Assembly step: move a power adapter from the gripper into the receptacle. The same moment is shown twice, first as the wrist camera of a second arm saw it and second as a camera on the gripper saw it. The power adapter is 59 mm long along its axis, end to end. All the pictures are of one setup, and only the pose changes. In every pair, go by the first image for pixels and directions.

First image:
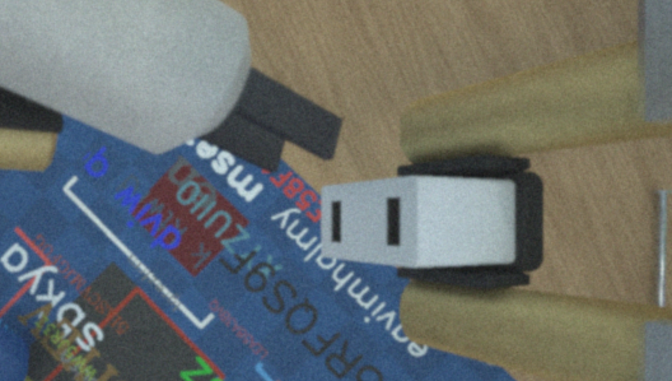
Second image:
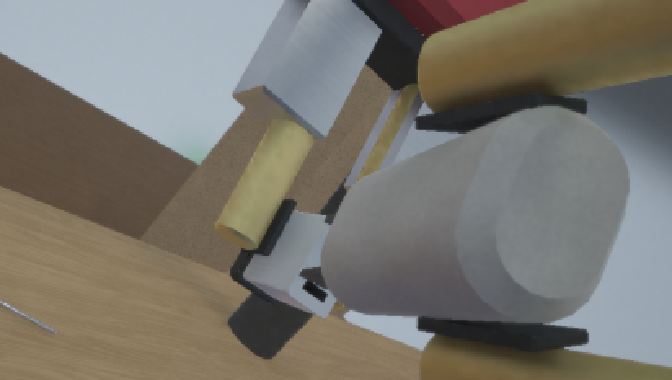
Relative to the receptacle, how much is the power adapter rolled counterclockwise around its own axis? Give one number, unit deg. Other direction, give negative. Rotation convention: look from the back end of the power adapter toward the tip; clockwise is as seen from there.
3.3
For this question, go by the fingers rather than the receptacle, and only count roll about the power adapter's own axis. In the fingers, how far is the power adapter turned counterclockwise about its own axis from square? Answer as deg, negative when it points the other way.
-28.2
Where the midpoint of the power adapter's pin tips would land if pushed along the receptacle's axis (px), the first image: x=360, y=152

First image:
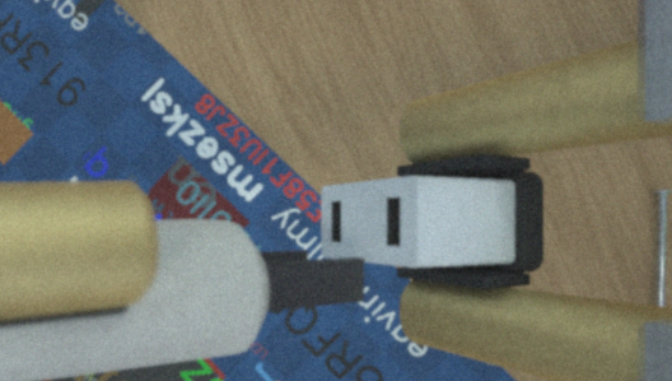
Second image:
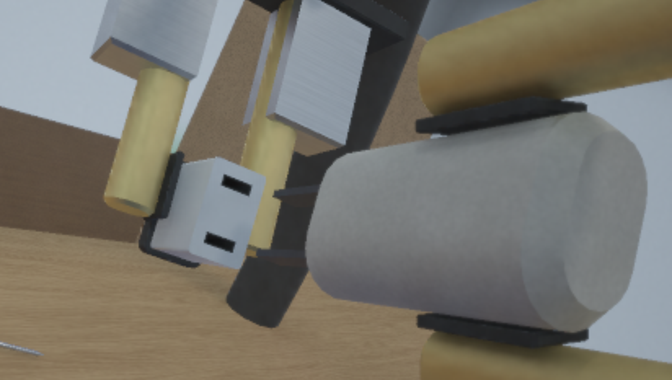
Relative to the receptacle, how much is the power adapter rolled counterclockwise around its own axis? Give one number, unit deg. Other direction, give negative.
-1.5
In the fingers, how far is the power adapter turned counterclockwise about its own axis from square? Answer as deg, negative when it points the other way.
-20.0
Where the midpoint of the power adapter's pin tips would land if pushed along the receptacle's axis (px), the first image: x=361, y=271

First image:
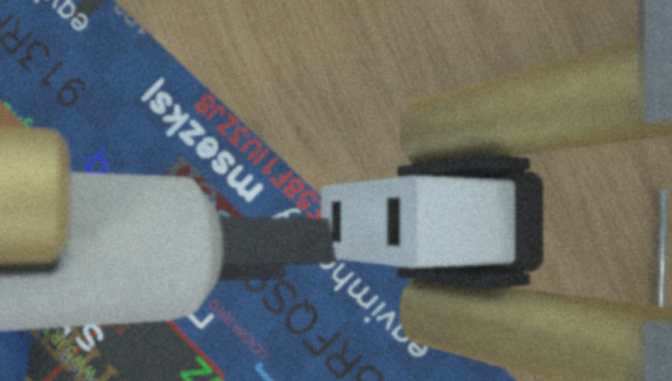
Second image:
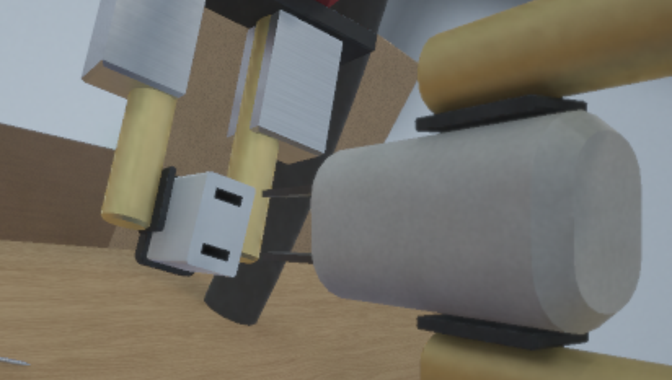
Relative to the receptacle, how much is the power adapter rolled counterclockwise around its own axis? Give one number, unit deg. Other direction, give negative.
16.3
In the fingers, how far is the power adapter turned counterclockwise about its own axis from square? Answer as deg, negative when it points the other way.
0.0
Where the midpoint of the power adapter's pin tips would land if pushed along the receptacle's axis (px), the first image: x=367, y=249

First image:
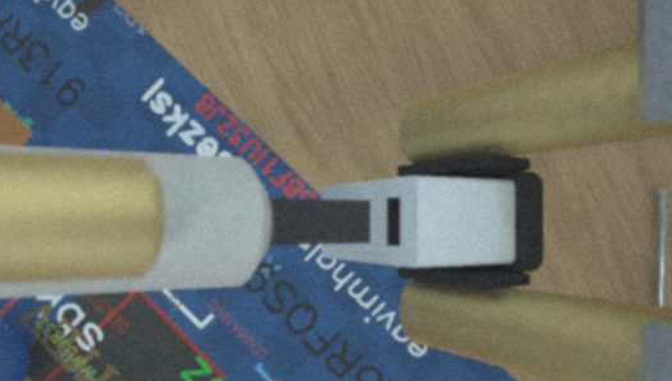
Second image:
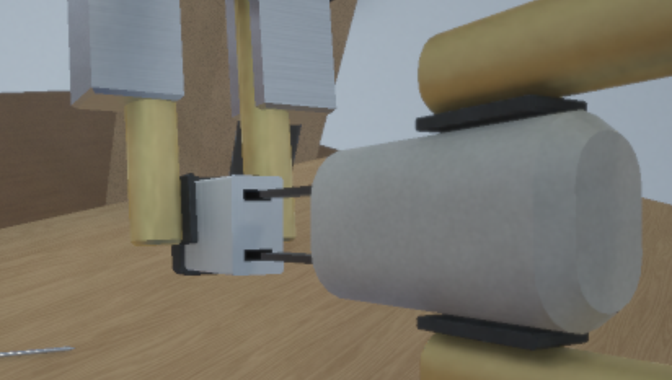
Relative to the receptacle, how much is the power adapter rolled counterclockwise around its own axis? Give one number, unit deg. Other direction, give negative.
0.0
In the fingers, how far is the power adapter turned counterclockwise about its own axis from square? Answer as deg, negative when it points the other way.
0.0
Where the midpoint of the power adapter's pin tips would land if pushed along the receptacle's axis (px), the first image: x=362, y=221

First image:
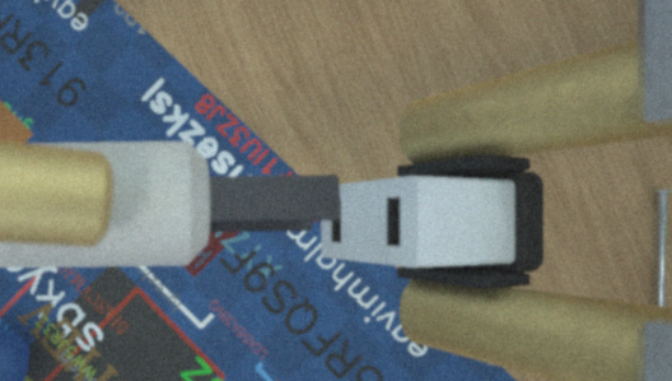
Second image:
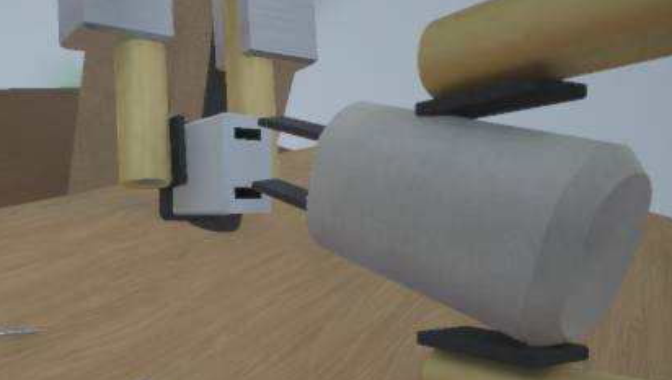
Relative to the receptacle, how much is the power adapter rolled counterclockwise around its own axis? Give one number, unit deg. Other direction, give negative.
8.1
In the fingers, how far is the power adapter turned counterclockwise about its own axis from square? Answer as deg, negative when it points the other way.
8.2
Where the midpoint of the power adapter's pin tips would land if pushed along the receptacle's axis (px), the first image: x=368, y=206

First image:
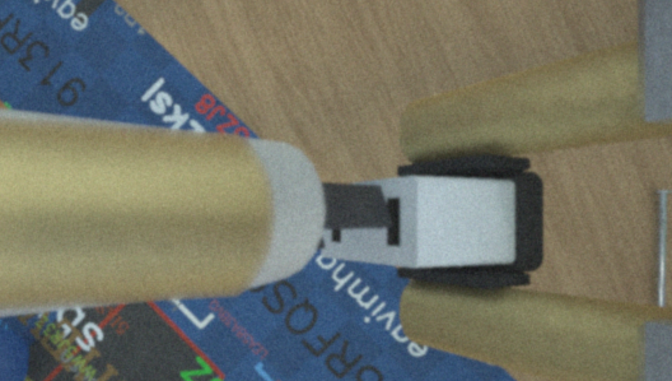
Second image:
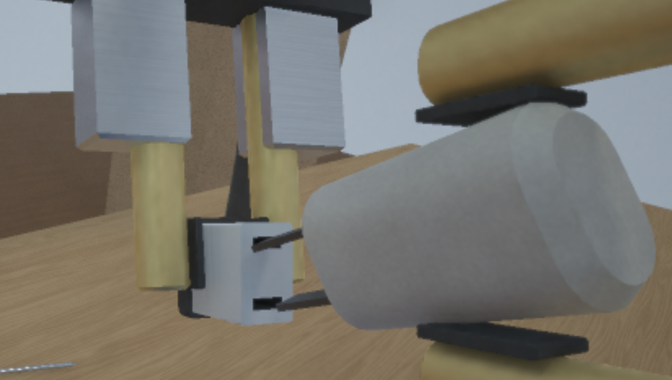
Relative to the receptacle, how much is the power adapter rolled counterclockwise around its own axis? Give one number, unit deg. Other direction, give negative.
17.9
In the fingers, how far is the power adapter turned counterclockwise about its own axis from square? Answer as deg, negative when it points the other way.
17.8
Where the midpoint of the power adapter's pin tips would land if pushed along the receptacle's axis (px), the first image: x=362, y=219
